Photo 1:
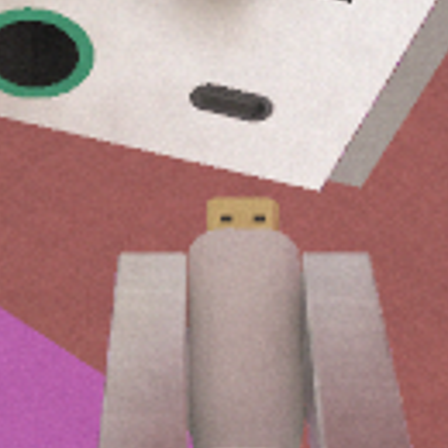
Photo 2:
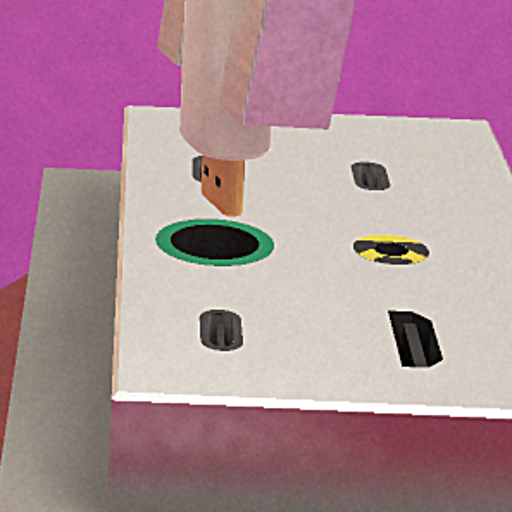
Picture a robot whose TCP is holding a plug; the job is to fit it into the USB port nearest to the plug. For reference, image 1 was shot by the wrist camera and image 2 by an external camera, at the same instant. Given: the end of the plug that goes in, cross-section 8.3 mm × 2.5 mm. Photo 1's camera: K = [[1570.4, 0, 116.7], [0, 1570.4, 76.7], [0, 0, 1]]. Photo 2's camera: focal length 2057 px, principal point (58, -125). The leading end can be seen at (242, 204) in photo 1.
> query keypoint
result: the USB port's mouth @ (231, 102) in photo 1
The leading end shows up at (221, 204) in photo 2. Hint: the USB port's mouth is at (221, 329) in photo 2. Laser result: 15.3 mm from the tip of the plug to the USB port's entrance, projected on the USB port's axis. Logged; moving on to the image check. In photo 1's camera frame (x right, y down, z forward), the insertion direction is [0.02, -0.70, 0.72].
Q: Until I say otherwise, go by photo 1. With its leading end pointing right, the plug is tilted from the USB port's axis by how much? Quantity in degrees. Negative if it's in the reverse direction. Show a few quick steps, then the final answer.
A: Leading end at (242, 204)
30 mm back along its center line: (245, 428)
If it were straight, that would be at (252, 430)
The difference has a component of 6.6 px left
At about 10.02 px/mm, that's 6.6 / 10.02 = 0.7 mm
Its tail end leans asin(0.7 / 30) = 1° that way, so its leading end points right
Answer: 1

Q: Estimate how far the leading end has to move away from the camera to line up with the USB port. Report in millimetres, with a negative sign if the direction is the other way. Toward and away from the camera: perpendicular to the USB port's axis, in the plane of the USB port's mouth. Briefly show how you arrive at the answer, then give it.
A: Photo 1: leading end at (242, 204), USB port at (231, 102)
Photo 2: leading end at (221, 204), USB port at (221, 329)
Let g be the gap along the axis, d the offset away from photo 1's camera, and s the offset to the right in photo 1
s ≈ 0.8 mm
In photo 1 it looks 11.6 mm out along the axis: 0.71 g + 0.71 d = 11.6
In photo 2 it looks 13.4 mm out along the axis: 0.91 g - 0.18 d - 0.38 s = 13.4
Solving: g = 15.3 mm, d = 1.1 mm
Answer: -1.1

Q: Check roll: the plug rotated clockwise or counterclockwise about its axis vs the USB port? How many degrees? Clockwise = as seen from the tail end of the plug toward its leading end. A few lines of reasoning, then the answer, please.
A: Across its leading end, its midline runs from (206, 203) to (278, 204)
Matched to the USB port, that would run from (208, 195) to (276, 212)
So it's rolled about 19° counterclockwise
Answer: 19 degrees counterclockwise

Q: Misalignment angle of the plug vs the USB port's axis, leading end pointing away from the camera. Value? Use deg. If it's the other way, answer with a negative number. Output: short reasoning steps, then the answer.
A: Leading end at (242, 204)
30 mm back along its center line: (245, 428)
If it were straight, that would be at (252, 430)
The difference has a component of 1.5 px towards the camera
At about 5.61 px/mm, that's 1.5 / 5.61 = 0.3 mm
Its tail end leans asin(0.3 / 30) = 1° that way, so its leading end points away from the camera
Answer: 1
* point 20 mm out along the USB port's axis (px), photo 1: (236, 230)
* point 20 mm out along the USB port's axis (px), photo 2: (229, 160)
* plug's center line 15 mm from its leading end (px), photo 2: (227, 72)
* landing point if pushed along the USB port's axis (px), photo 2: (215, 334)
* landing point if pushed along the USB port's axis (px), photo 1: (238, 108)

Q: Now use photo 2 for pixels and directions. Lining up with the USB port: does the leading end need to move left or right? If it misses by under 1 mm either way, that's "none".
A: none

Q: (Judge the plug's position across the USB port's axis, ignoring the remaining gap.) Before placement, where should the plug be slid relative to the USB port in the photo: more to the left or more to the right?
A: It should be slid more to the right.
